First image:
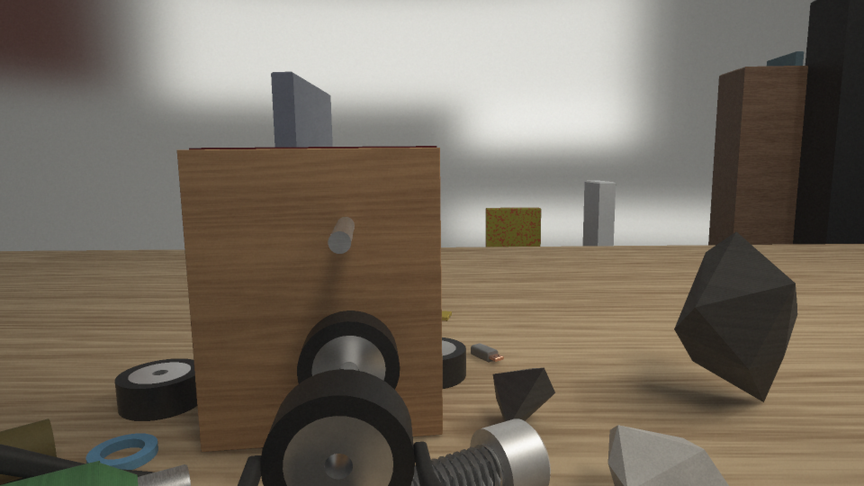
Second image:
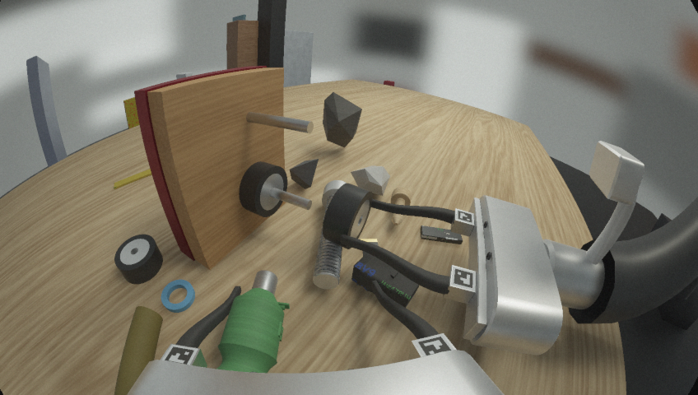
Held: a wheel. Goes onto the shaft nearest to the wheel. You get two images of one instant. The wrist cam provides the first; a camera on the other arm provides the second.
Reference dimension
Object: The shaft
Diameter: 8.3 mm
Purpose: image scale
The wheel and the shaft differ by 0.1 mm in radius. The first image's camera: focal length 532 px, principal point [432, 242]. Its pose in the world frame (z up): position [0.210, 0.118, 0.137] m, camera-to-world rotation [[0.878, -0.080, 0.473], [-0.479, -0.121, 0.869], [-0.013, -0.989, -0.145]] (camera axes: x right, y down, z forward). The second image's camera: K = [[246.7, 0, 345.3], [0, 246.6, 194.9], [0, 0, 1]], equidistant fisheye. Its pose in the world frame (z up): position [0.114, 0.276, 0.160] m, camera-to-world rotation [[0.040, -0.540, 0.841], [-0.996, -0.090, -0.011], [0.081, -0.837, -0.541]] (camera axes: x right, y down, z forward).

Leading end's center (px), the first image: [343, 432]
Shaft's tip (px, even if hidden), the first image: [345, 408]
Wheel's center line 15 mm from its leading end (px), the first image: [339, 458]
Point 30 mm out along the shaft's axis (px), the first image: [342, 449]
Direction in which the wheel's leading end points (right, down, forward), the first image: [-0.08, -0.19, 0.98]
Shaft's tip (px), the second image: [309, 205]
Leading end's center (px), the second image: [337, 211]
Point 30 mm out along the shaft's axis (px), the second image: [343, 216]
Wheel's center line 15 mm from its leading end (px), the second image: [355, 218]
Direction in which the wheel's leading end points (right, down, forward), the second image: [-0.89, -0.34, 0.31]
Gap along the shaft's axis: 24.4 mm
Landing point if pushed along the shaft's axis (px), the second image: [309, 201]
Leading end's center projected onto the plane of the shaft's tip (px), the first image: [346, 400]
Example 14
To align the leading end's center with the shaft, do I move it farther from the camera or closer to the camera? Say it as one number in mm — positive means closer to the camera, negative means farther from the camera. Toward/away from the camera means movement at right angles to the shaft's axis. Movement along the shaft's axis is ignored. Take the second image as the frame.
-1.7
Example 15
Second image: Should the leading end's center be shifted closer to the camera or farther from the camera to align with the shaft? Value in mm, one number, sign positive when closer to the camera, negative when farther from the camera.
-1.7
